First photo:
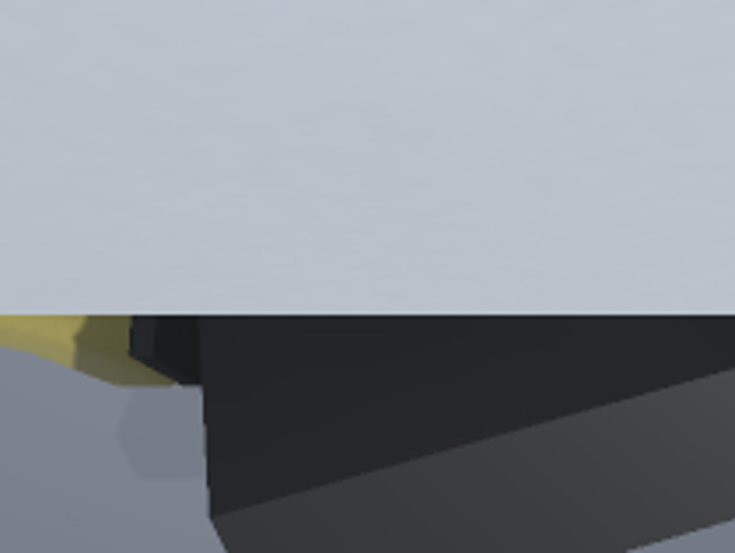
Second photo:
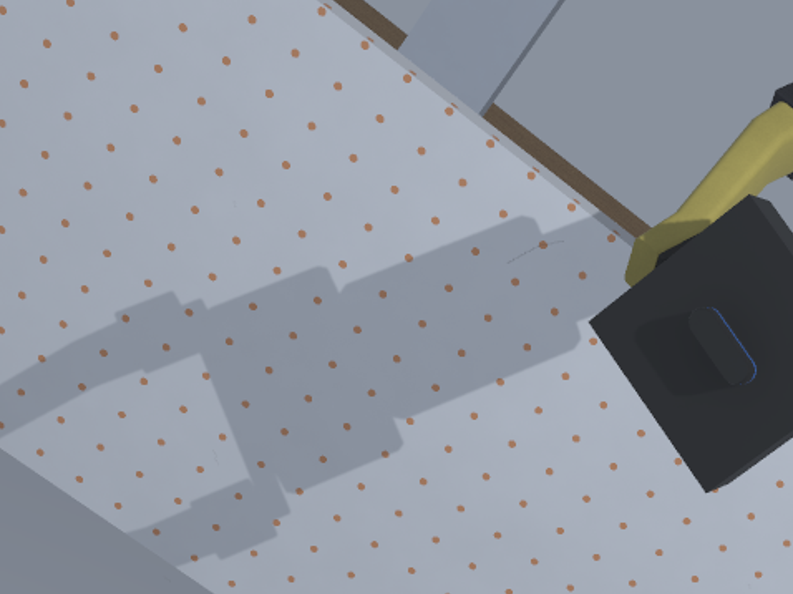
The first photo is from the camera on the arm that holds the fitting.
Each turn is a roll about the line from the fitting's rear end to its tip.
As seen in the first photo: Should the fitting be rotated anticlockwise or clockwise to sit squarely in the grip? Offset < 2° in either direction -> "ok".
clockwise

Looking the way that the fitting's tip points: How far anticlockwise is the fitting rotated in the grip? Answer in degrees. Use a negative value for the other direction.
15.6

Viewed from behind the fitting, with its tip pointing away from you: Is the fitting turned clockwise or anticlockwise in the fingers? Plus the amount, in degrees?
15.6° anticlockwise
